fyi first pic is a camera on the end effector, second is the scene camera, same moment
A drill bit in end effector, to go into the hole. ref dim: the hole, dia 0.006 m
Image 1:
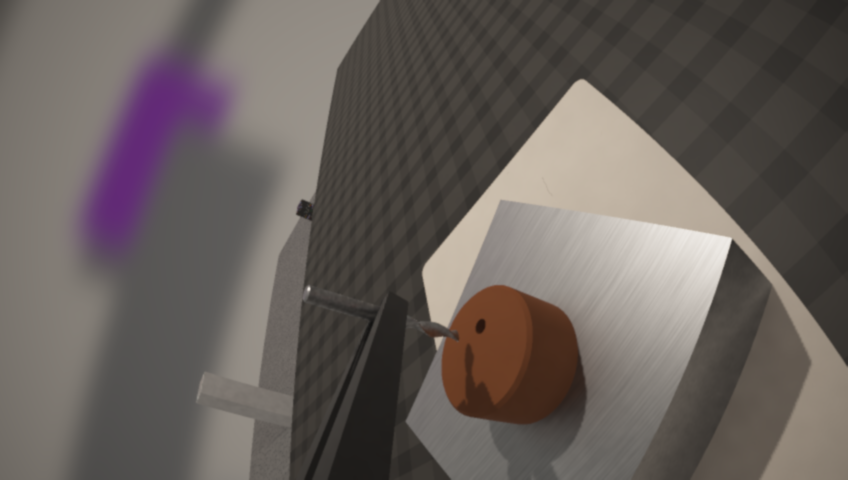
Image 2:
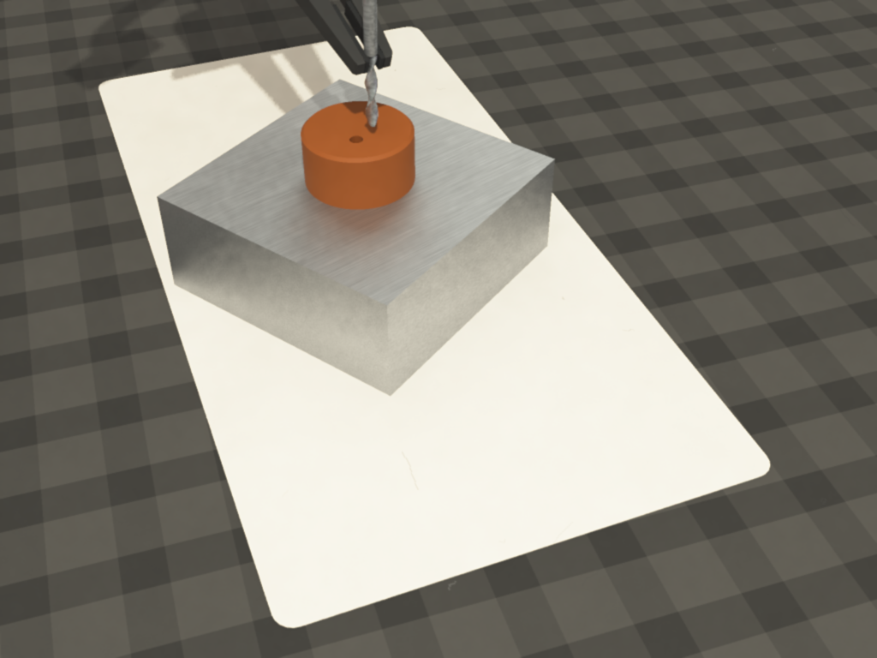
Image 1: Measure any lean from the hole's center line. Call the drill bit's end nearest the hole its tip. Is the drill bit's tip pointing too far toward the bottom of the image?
No
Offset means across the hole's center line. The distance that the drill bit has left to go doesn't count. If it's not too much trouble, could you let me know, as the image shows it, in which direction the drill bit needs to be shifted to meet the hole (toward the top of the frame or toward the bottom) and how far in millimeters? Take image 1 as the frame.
Toward the top of the frame, 6.1 mm
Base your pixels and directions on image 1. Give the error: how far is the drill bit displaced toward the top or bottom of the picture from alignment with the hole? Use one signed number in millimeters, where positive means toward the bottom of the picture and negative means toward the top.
+6.1 mm
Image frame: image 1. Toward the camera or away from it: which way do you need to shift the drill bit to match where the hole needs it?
Toward
